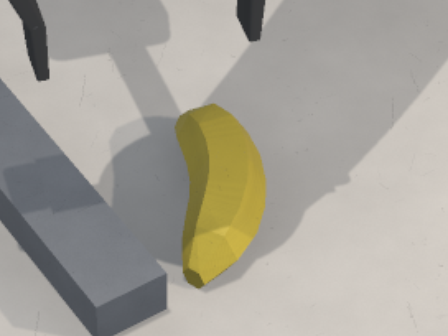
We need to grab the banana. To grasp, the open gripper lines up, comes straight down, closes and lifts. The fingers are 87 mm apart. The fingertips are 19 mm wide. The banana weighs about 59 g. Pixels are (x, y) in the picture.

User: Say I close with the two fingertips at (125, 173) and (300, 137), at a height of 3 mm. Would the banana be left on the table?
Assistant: No
